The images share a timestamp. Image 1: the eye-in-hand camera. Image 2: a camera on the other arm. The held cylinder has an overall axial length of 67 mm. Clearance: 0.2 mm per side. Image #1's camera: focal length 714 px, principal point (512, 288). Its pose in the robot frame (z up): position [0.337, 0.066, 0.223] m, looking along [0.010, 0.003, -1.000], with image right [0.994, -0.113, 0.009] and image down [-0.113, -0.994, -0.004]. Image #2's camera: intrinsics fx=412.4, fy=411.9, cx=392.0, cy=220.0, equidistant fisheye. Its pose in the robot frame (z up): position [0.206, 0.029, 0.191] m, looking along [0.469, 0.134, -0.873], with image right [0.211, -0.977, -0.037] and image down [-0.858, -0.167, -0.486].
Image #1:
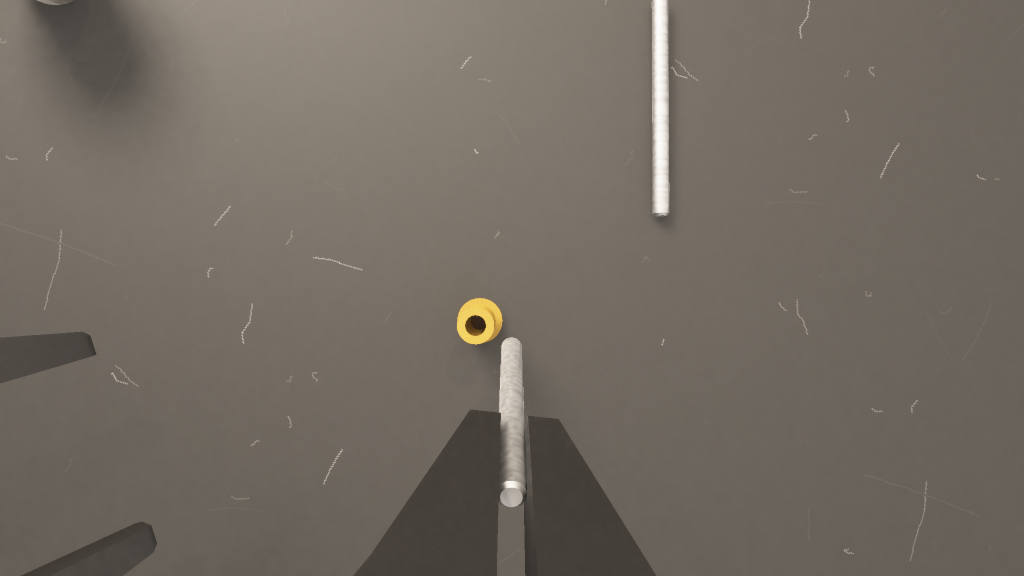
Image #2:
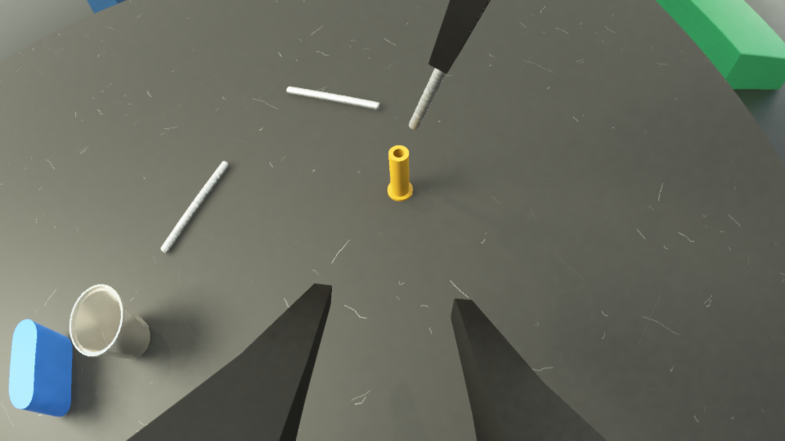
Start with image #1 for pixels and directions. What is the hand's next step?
Swing the held cylinder's rear end 16.7 degrees up in the image, pivoting on its leading end. Move the held cylinder 9.4 mm left and 4.6 mm up in the image. Then slide it straight in.
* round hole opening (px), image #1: (475, 325)
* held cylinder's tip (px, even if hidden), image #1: (511, 346)
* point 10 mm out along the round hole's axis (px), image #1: (473, 327)
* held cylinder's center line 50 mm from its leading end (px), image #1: (511, 444)
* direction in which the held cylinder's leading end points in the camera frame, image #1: [0.00, -0.28, 0.96]
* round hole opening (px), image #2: (398, 153)
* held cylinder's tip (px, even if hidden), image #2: (413, 126)
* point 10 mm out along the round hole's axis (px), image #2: (398, 139)
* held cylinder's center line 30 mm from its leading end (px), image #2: (433, 86)
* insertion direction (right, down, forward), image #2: [0.04, 0.49, 0.87]
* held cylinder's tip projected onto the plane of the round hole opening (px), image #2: (413, 141)
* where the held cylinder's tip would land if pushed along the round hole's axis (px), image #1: (511, 342)
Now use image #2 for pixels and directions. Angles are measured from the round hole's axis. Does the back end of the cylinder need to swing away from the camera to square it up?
Yes
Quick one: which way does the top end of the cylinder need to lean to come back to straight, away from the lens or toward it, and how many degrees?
Away from the lens, 5.8°
